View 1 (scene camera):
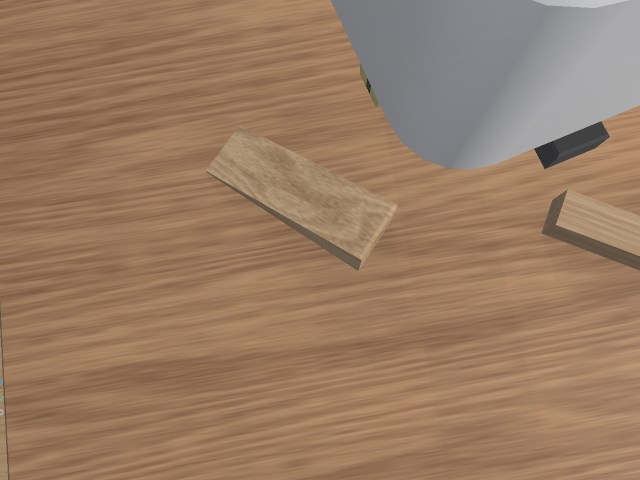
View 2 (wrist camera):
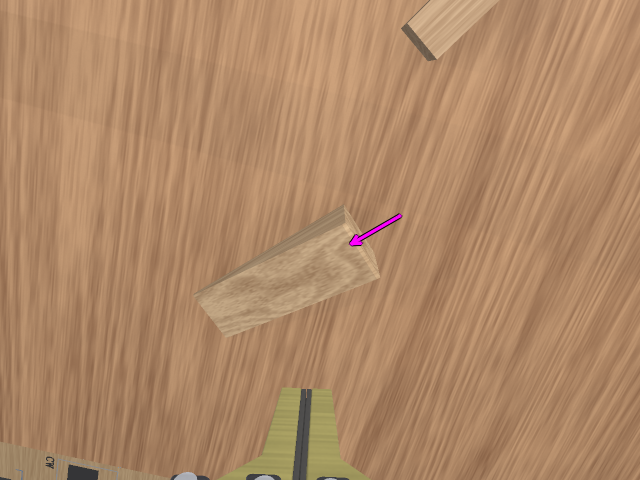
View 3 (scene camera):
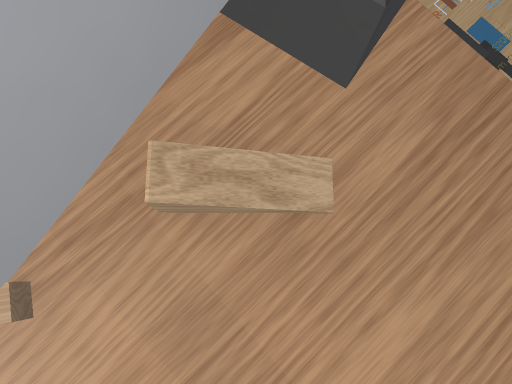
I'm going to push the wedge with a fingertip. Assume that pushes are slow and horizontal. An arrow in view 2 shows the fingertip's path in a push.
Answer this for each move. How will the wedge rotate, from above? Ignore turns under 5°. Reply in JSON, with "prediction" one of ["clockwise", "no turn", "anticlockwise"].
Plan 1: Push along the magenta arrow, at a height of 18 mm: {"prediction": "no turn"}
